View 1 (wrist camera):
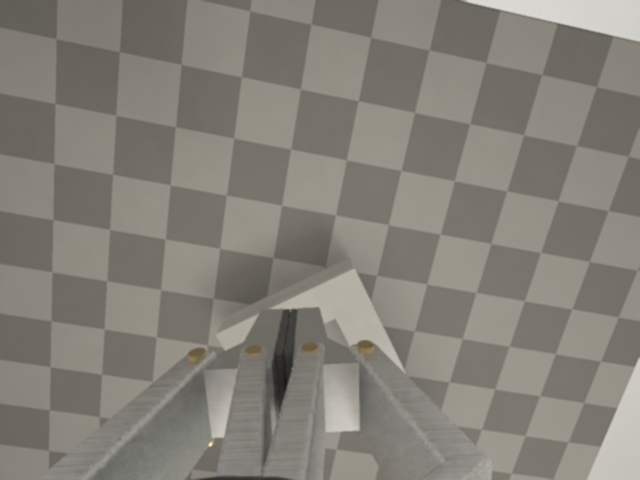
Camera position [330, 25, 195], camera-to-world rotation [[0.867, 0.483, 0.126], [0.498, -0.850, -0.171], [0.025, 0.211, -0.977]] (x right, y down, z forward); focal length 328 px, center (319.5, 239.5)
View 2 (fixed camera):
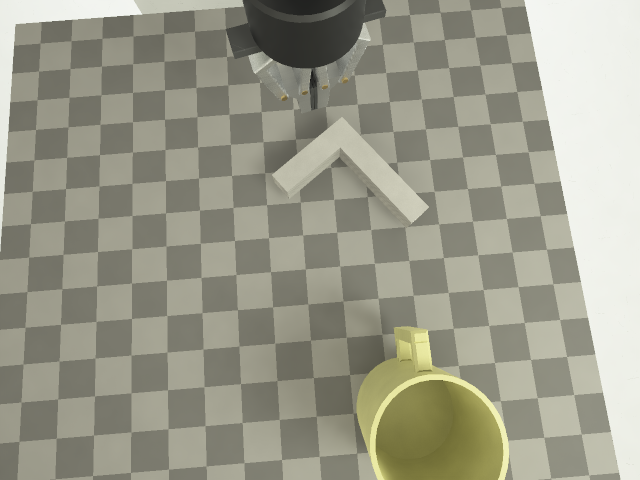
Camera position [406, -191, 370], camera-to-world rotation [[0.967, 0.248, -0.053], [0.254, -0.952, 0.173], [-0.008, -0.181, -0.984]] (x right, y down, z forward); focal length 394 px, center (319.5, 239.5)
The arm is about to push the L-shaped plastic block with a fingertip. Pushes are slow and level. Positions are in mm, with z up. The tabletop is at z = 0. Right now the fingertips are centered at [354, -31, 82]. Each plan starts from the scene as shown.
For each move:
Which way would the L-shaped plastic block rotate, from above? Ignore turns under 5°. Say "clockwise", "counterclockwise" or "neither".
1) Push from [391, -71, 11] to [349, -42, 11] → clockwise
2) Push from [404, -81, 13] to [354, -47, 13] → clockwise
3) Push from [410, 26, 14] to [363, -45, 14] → counterclockwise
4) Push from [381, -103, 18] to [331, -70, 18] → clockwise
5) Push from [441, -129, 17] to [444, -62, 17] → counterclockwise
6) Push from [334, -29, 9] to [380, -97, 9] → counterclockwise
